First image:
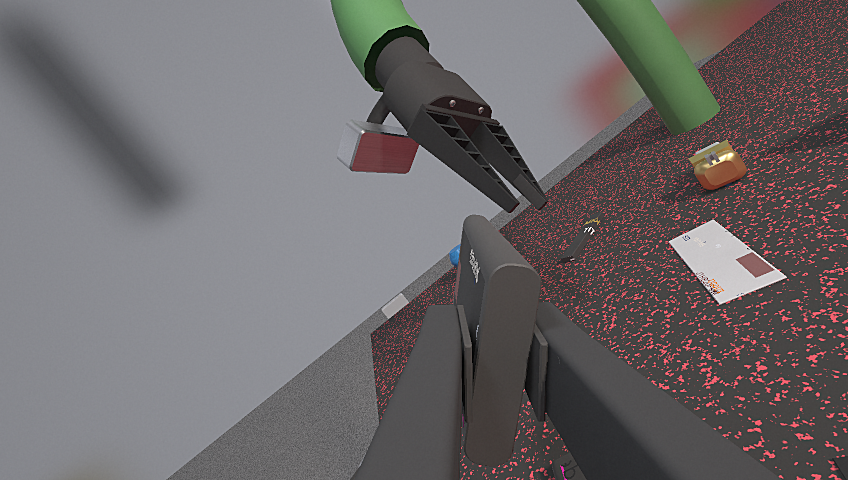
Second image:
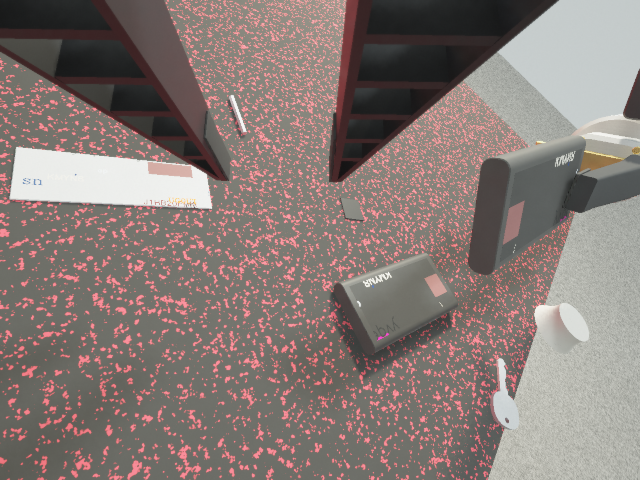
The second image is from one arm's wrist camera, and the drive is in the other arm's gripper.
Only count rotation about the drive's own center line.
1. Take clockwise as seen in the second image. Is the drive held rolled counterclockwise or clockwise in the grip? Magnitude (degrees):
8 degrees counterclockwise
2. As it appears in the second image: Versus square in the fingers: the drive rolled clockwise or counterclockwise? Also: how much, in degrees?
8 degrees counterclockwise
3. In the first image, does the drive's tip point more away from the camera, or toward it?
Away
